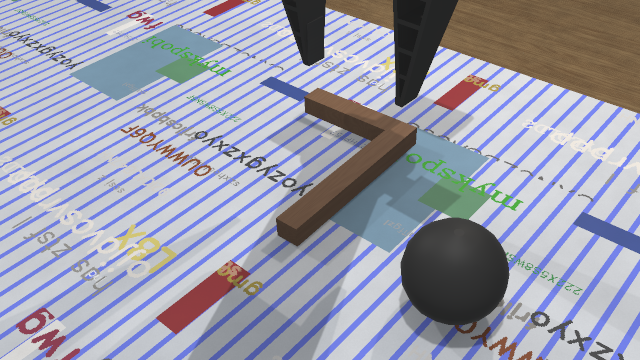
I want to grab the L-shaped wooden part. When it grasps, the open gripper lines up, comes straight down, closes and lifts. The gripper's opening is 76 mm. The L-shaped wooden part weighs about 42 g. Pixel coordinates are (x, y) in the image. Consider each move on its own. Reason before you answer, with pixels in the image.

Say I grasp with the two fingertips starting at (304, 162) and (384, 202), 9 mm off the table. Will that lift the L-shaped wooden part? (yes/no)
Way in: clear.
The fingers overlap it by 7 mm from their tips.
Width at the pads: 18 mm
Once gripped, the pads press on it head-on.
Weight: about 42 g
Center of mass: (351, 153), 37 mm horizontally from the middle of where it's gripped
The pads can hold that.
Answer: yes

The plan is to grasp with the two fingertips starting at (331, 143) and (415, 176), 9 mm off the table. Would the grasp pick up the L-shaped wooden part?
Way in: clear.
The fingers overlap it by 8 mm from their tips.
Width at the pads: 18 mm
Once gripped, the pads press on it head-on.
Weight: about 42 g
Center of mass: (351, 153), 18 mm horizontally from the middle of where it's gripped
The pads can hold that.
Answer: Yes.
